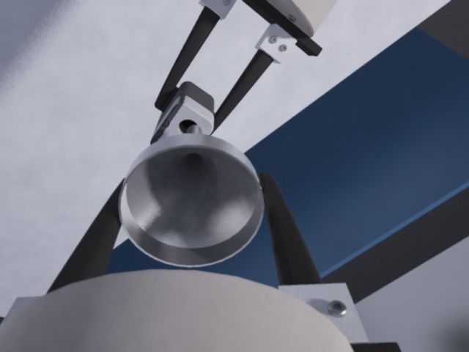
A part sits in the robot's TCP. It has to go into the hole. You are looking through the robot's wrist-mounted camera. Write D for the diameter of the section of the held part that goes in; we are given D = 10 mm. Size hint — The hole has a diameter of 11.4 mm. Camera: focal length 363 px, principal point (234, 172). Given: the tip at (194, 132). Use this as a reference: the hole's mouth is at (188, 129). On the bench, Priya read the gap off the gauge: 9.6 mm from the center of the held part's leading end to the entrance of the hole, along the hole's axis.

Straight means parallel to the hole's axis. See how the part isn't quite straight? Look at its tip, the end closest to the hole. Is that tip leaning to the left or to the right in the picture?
Left
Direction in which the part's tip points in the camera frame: [-0.09, -0.46, 0.89]
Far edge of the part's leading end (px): (193, 139)
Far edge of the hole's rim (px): (186, 138)

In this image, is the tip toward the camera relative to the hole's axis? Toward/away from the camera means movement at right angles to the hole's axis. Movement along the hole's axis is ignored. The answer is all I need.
Yes

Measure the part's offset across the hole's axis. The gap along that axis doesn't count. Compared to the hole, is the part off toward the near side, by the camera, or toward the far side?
Toward the near side, 3.0 mm.
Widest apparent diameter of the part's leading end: 15 px
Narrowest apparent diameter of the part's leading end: 14 px
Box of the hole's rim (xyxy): [177, 119, 198, 138]

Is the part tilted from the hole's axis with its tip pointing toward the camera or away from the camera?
Away

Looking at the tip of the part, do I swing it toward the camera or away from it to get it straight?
Toward
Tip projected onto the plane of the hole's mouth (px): (195, 125)
